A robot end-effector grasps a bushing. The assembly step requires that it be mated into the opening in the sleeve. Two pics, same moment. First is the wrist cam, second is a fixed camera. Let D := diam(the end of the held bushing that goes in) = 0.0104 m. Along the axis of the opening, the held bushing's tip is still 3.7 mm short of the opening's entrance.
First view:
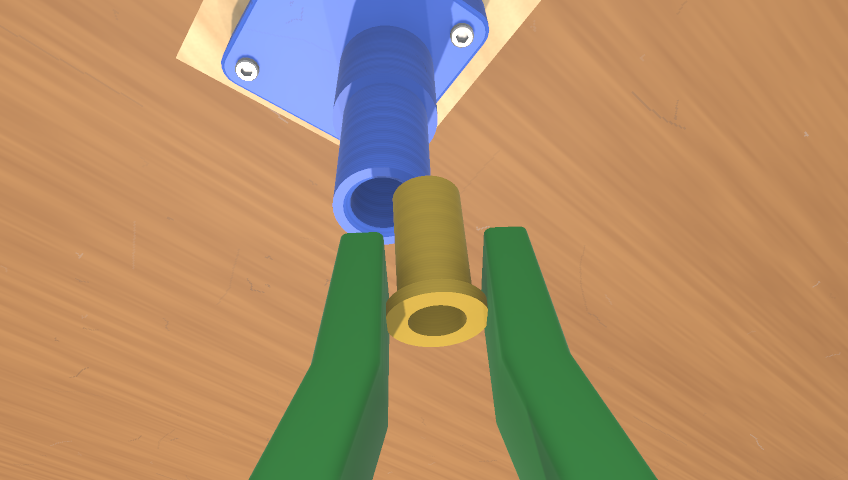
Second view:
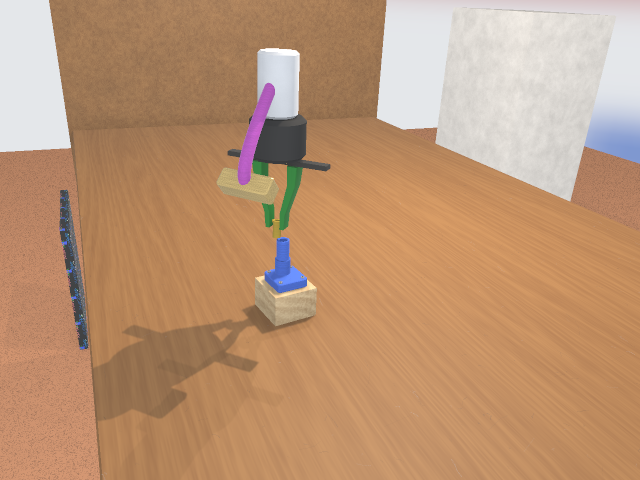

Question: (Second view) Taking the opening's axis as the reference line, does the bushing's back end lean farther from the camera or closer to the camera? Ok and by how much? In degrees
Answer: 9° farther
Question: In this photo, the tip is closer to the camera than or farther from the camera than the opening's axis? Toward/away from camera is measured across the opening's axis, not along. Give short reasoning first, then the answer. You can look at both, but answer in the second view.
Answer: The second view: tip at (276, 237), opening at (283, 239)
The first view: tip at (426, 199), opening at (382, 207)
Let g be the gap along the axis, d the offset away from the second view's camera, and s the offset to the right in the second view
s ≈ -8.3 mm
In the second view it looks 3.0 mm out along the axis: 0.91 g + 0.41 d = 3.0
In the first view it looks 6.7 mm across the axis (right is positive): 0.52 d - 0.85 s = 6.7
Solving: g = 3.6 mm, d = -0.7 mm
Answer: Closer
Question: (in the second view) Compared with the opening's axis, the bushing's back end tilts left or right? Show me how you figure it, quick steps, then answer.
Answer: Tip at (276, 237)
20 mm back along its center line: (277, 221)
If it were straight, that would be at (276, 222)
The difference has a component of 0.7 px right
At about 0.8 px/mm, that's 0.7 / 0.8 = 0.9 mm
Its back end leans asin(0.9 / 20) = 3° that way, so its tip points left
Answer: Right
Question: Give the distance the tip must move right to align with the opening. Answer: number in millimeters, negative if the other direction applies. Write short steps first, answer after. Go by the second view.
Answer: Tip at (276, 237), opening at (283, 239)
Gap along the axis ≈ 3.7 mm
Pushed straight in, it lands at (276, 239)
Its miss has a component of 6.6 px left
Scale that way ≈ 0.79 px/mm
Offset = 6.6 / 0.79 = 8.4 mm
Answer: 8.4
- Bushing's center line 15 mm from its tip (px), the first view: (433, 278)
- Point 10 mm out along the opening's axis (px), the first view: (381, 249)
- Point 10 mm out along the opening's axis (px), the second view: (283, 232)
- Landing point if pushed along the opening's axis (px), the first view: (425, 184)
